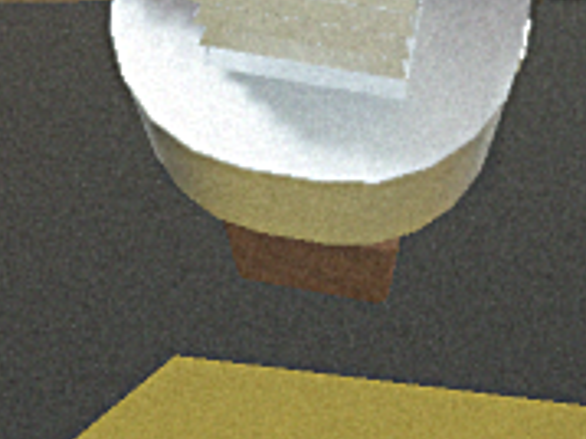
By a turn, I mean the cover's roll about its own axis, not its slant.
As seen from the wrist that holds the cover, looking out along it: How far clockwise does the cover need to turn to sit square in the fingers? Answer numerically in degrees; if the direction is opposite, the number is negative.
-9

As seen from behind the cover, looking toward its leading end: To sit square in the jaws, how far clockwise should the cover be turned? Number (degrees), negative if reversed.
-9

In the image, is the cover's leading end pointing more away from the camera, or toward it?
away
